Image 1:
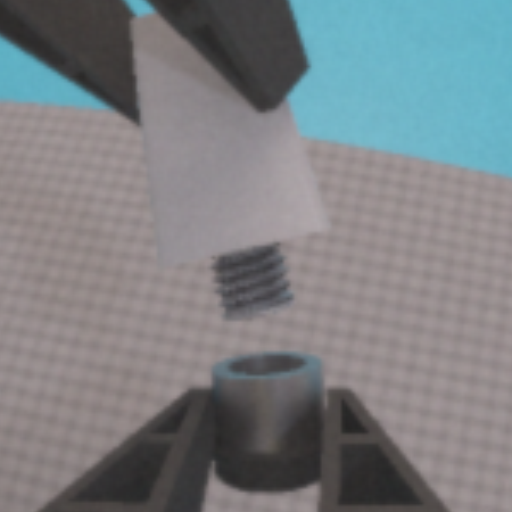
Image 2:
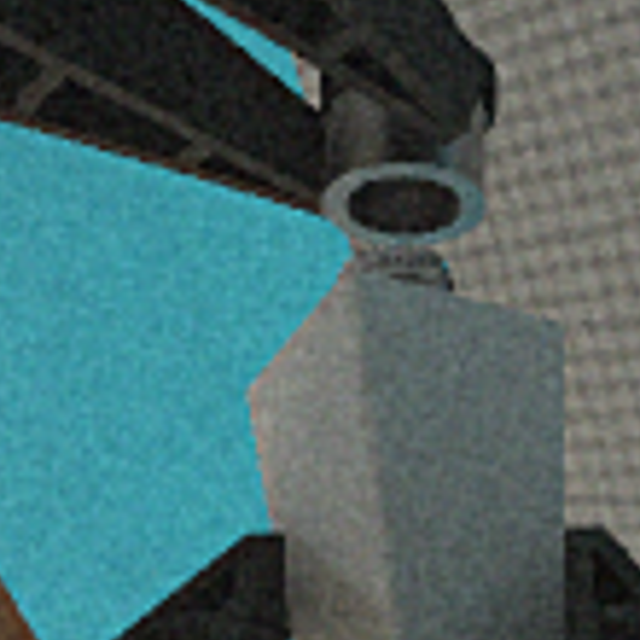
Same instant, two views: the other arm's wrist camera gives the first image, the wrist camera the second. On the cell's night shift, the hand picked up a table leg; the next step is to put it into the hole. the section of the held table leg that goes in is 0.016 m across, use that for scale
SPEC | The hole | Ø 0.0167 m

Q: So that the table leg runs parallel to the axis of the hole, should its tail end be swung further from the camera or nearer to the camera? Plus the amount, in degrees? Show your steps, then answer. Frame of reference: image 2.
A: If it were straight, the table leg would be seen about 62° from end-on
It's seen about 55° from end-on
Its tail end leans 62 - 55 = 7° nearer to the camera, so its tip points further from the camera
Answer: Further, 7 degrees
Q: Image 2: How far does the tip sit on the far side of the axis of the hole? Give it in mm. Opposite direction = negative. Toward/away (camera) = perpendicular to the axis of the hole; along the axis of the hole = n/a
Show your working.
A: Image 2: tip at (393, 273), hole at (404, 207)
Image 1: tip at (259, 311), hole at (266, 364)
Let g be the gap along the axis, d the offset away from image 2's camera, and s the offset to the right in image 2
s ≈ -1.1 mm
In image 2 it looks 9.2 mm out along the axis: 0.86 g + 0.51 d = 9.2
In image 1 it looks -0.8 mm across the axis (right is positive): 0.86 d - 0.51 s = -0.8
Solving: g = 11.6 mm, d = -1.6 mm
Answer: -1.6
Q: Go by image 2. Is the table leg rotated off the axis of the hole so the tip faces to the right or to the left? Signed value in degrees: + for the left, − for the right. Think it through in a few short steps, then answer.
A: Tip at (393, 273)
50 mm back along its center line: (426, 617)
If it were straight, that would be at (385, 633)
The difference has a component of 39.9 px to the right
At about 8.18 px/mm, that's 39.9 / 8.18 = 4.9 mm
Its tail end leans asin(4.9 / 50) = 6° that way, so its tip points to the left
Answer: 6
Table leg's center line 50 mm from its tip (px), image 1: (204, 69)
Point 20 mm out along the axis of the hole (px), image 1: (260, 269)
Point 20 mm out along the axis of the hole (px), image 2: (400, 333)
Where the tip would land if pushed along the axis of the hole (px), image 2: (396, 200)
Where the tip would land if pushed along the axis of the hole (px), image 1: (262, 366)
